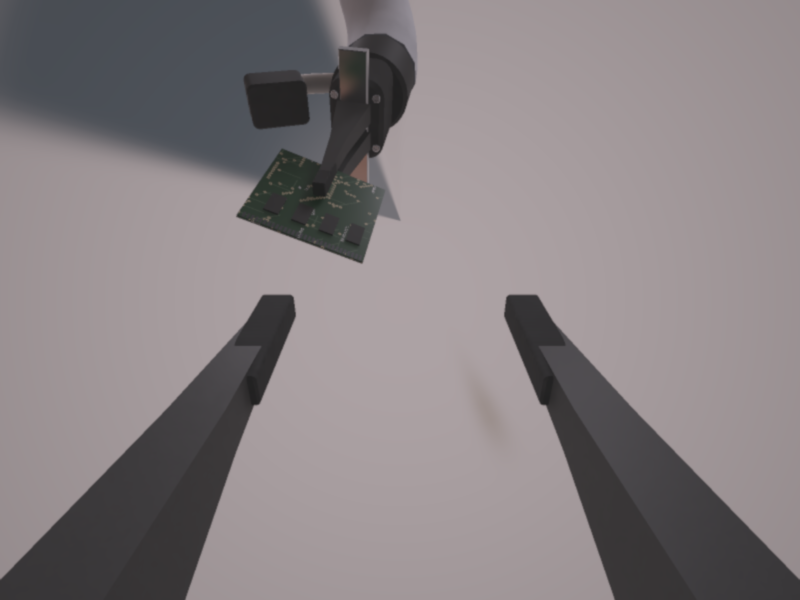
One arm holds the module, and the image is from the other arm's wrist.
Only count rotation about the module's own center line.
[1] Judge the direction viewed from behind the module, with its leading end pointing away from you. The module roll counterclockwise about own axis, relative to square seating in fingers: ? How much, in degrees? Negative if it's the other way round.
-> 17.4
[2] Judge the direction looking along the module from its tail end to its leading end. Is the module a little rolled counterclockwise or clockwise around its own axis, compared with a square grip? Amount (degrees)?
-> counterclockwise, 17.4°
